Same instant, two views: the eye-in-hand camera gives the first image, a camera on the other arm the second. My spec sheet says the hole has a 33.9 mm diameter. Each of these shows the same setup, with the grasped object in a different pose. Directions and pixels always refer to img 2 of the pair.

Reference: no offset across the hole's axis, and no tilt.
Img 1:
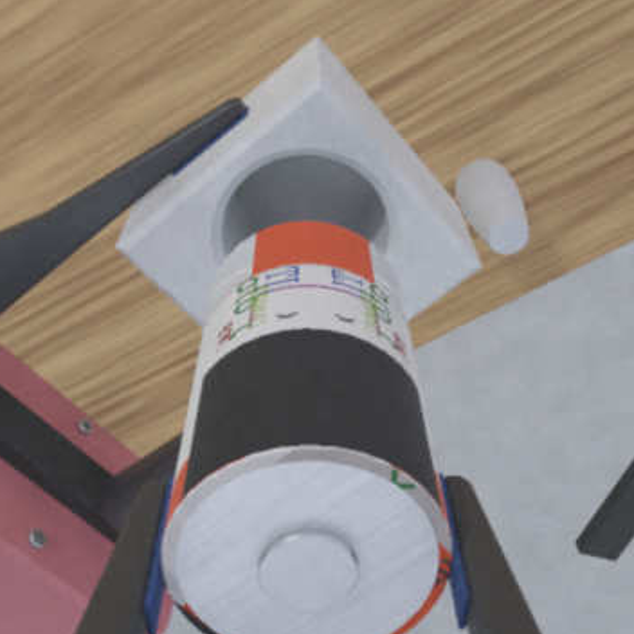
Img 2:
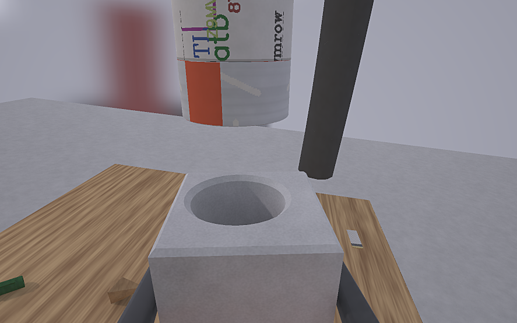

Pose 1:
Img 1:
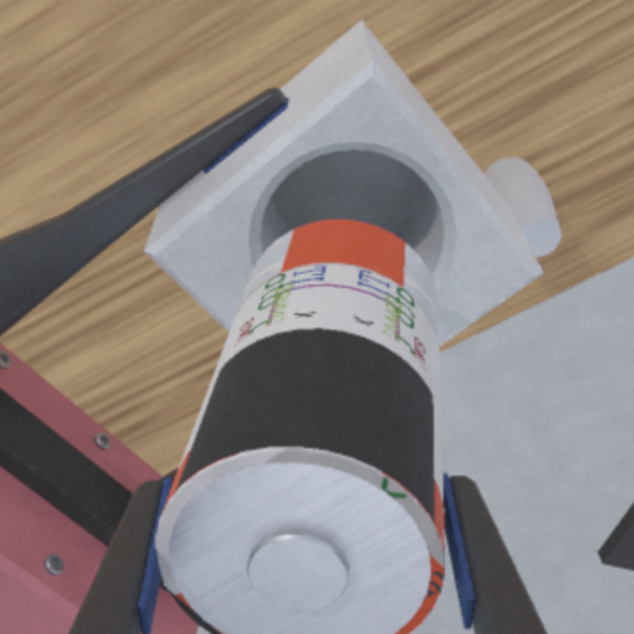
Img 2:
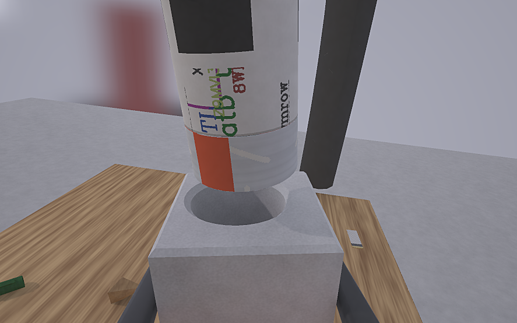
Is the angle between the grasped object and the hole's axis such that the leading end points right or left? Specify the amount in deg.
4.0 deg right
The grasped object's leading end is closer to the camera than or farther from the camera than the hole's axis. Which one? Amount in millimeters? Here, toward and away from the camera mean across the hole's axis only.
5.6 mm closer
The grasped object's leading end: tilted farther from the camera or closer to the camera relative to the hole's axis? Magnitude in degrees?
5.4 deg farther
